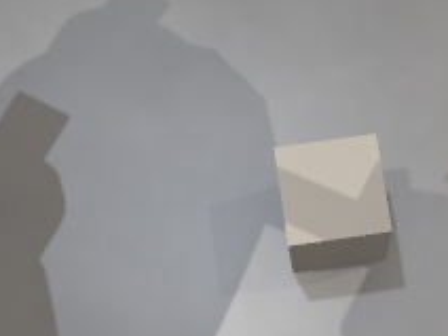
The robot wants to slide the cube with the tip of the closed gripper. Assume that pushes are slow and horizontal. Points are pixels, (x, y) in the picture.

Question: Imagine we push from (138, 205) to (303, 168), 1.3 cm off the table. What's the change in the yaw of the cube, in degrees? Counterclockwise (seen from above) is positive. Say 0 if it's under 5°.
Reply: -36
